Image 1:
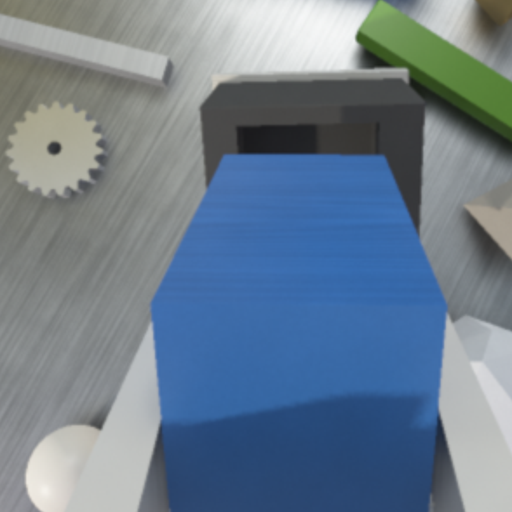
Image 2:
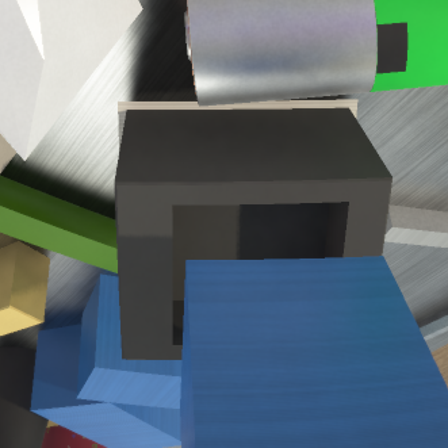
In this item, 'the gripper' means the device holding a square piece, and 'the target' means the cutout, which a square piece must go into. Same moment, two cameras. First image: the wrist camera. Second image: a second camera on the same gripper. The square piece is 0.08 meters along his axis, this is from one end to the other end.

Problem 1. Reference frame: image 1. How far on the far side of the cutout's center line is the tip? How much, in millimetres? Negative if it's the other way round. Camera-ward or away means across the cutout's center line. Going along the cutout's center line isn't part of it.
2

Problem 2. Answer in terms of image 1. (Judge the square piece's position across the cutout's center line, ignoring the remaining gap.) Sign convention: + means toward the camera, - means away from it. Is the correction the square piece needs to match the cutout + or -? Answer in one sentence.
The correction is +.

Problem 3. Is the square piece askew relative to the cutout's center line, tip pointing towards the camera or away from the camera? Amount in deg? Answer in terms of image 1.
0°

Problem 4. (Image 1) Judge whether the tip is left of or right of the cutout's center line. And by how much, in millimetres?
2 mm left

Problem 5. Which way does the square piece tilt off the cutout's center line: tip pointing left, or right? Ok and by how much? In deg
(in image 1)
1° right

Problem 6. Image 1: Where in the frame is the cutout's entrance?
[309, 192]

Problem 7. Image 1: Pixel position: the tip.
[303, 228]

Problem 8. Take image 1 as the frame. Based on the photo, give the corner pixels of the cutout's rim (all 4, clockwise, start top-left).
[236, 125], [379, 122], [376, 253], [244, 256]

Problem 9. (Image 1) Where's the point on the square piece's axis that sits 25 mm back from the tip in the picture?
[302, 268]

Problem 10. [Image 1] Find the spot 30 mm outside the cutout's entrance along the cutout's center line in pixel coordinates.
[310, 228]

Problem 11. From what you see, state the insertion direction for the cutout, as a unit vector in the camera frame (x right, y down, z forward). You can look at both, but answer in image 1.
[0.00, -0.35, 0.94]

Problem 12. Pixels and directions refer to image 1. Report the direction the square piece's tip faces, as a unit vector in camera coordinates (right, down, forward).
[0.01, -0.35, 0.94]

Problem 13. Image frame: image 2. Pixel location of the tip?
[277, 337]

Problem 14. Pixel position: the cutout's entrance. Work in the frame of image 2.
[257, 278]

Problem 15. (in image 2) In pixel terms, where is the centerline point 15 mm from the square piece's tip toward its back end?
[287, 383]

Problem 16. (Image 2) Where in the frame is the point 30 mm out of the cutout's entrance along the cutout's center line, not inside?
[271, 355]

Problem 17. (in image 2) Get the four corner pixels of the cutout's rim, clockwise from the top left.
[172, 205], [349, 201], [332, 340], [172, 344]

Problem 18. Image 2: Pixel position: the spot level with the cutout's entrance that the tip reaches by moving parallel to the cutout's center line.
[264, 272]

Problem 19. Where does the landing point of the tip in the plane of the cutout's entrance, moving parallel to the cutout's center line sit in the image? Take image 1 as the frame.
[303, 197]
